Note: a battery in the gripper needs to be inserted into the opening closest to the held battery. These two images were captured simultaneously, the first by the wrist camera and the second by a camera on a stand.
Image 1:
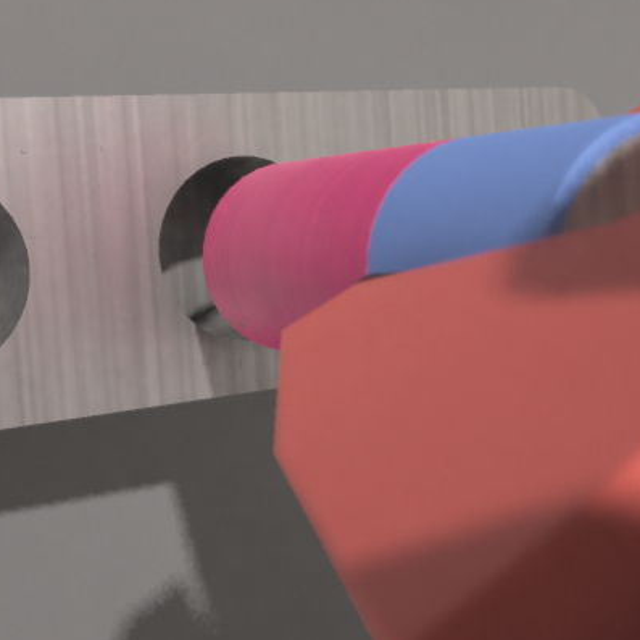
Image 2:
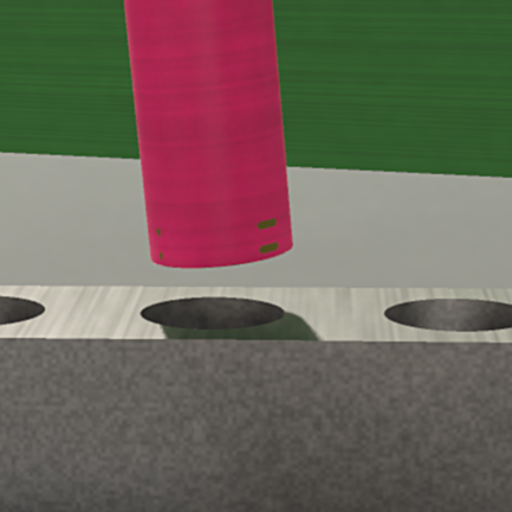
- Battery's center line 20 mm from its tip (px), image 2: [209, 118]
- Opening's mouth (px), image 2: [212, 312]
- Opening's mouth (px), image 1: [246, 248]

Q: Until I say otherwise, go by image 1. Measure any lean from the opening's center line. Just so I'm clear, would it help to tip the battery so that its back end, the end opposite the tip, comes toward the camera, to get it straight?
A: No
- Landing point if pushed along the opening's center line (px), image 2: [221, 314]
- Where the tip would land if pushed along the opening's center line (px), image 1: [259, 255]
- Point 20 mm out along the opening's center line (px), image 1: [325, 248]

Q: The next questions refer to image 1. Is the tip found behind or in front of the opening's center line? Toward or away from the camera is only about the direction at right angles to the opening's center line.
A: Behind

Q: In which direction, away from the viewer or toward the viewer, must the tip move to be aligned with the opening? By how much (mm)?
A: 2 mm toward
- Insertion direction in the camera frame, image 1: [-0.52, 0.00, 0.85]
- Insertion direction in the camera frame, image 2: [0.02, 0.97, 0.24]
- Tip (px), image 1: [292, 256]
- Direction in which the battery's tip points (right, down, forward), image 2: [0.11, 0.97, 0.23]
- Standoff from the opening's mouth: 9 mm
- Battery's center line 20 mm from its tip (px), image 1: [365, 259]
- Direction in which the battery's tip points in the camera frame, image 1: [-0.44, -0.01, 0.90]
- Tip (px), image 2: [221, 254]

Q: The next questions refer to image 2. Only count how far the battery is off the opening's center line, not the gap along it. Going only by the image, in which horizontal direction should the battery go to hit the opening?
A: Leftward
